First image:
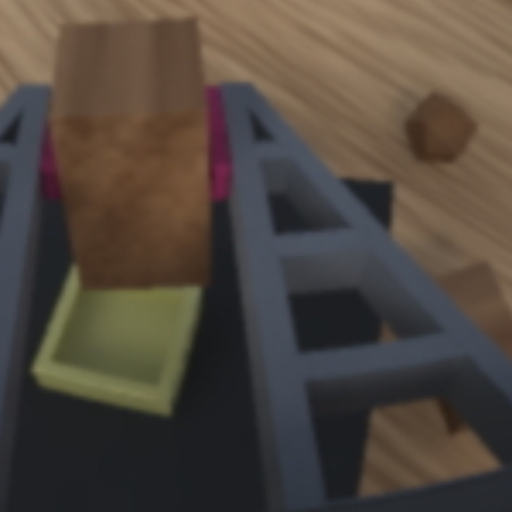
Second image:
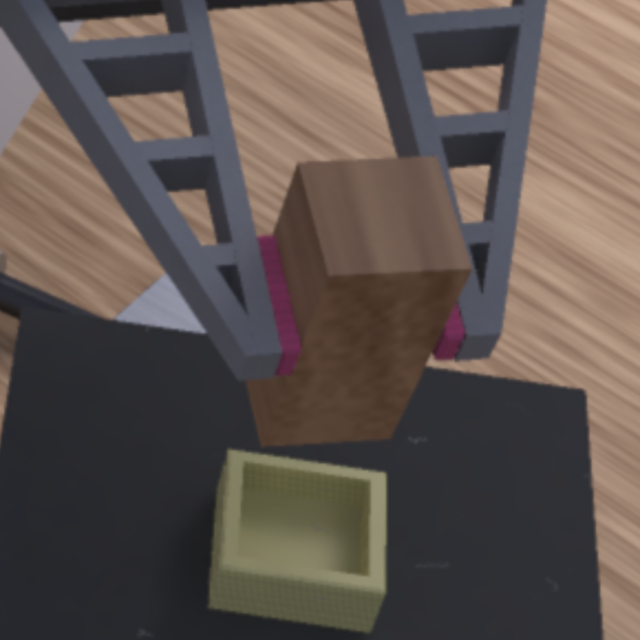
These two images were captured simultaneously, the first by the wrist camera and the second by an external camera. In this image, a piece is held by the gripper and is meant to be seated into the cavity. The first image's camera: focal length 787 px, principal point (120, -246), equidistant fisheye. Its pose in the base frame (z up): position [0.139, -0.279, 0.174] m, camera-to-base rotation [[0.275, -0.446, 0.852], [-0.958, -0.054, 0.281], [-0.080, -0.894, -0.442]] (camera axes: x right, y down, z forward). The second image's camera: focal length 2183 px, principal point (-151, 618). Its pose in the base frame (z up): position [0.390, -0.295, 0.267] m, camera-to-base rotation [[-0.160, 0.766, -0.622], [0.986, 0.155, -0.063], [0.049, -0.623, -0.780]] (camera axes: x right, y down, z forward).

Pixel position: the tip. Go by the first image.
(144, 242)

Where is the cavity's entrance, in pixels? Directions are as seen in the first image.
(119, 328)

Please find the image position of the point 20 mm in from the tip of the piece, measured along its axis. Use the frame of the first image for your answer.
(135, 145)

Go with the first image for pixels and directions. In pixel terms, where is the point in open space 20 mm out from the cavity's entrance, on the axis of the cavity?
(107, 279)

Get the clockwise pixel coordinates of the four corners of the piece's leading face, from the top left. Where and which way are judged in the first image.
(86, 200), (201, 195), (209, 286), (81, 291)

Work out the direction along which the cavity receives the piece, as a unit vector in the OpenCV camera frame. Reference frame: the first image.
[0.08, 0.89, 0.44]

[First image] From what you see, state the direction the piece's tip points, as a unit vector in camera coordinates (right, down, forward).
[0.07, 0.95, 0.30]

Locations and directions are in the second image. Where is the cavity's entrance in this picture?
(305, 517)

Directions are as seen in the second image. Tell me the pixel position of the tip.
(311, 388)

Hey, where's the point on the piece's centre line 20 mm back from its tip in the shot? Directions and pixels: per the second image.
(353, 288)

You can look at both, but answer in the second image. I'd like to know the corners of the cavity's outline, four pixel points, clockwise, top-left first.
(243, 461), (370, 480), (369, 576), (237, 556)

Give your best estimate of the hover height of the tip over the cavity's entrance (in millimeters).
27.3

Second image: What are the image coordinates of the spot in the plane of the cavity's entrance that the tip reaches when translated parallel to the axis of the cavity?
(268, 532)

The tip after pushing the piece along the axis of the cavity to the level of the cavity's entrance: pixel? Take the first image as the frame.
(154, 315)

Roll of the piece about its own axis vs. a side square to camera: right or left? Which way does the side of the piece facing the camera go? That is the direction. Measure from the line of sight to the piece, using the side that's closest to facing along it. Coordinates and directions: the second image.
right

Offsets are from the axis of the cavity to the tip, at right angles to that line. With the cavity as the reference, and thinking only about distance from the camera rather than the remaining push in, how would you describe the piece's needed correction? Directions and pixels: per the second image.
Further from the camera

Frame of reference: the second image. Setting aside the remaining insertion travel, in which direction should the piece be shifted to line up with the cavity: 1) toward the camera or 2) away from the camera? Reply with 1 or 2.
2

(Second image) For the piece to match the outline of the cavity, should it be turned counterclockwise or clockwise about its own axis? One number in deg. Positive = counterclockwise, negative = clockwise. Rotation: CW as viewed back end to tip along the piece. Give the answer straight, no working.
-16

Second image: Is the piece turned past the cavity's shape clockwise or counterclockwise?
counterclockwise

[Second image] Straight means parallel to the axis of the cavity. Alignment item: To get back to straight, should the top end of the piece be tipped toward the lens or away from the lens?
The top end should be tipped 8° away from the lens.

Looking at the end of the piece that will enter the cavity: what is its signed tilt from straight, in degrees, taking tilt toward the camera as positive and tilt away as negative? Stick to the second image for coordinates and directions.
-8°

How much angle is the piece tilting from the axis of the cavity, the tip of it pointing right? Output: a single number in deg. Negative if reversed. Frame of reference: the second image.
-4

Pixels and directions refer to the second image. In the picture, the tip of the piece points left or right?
left

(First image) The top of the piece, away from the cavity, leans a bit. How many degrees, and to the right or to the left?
2° to the right

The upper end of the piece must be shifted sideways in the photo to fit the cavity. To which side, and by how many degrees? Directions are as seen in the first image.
Left, 2°
